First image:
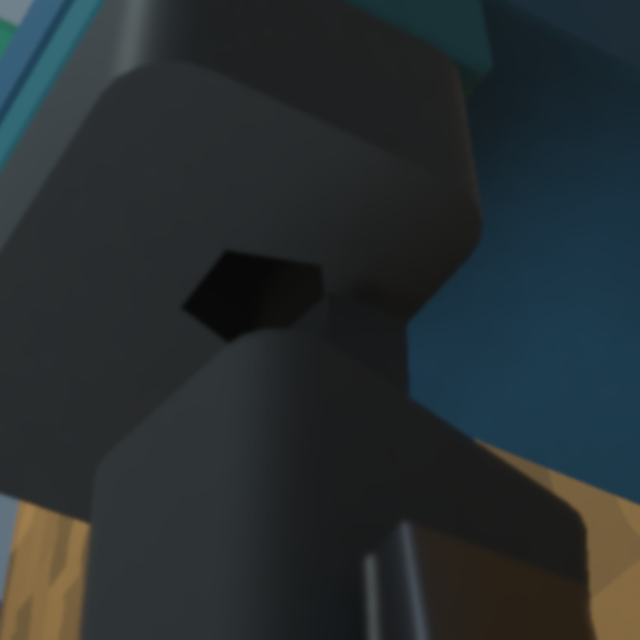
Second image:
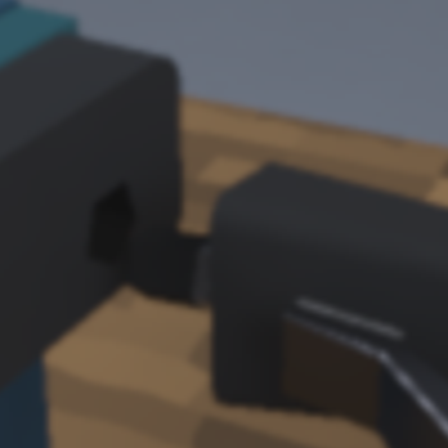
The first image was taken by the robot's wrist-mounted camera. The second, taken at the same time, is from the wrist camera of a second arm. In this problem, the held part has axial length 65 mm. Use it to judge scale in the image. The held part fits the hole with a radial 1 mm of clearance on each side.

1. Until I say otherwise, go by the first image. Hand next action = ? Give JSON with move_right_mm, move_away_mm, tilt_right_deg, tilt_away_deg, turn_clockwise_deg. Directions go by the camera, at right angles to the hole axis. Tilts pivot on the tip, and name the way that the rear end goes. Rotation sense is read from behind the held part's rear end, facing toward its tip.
{"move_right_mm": -9.0, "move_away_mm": -1.2, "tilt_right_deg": 2, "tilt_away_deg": 6, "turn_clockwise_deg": -9}
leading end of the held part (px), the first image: (345, 343)
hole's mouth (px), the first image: (259, 302)
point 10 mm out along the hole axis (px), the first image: (257, 377)
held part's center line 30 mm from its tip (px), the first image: (339, 592)
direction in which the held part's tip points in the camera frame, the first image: [0.05, -0.49, 0.87]
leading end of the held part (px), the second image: (143, 262)
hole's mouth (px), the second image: (111, 225)
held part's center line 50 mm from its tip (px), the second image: (398, 309)
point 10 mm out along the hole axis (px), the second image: (157, 239)
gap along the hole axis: 0.4 cm
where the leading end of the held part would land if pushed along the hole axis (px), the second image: (123, 255)
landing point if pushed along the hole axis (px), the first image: (344, 311)
